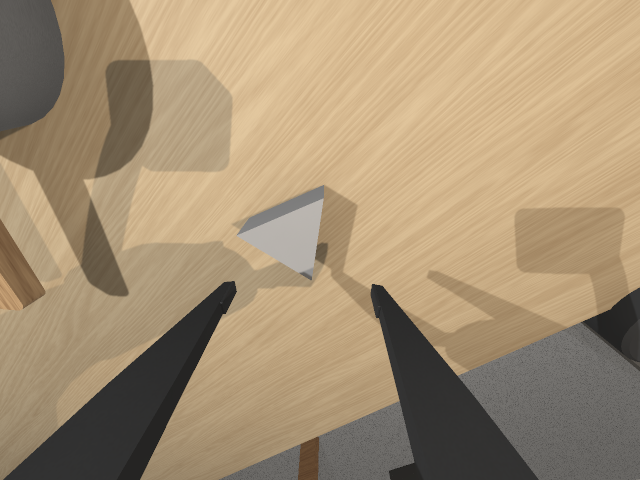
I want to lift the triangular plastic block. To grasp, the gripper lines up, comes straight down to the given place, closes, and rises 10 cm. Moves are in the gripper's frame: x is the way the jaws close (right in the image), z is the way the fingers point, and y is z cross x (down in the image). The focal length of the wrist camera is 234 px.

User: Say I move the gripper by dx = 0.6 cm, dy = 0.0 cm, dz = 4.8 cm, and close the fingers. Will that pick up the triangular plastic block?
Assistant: No.
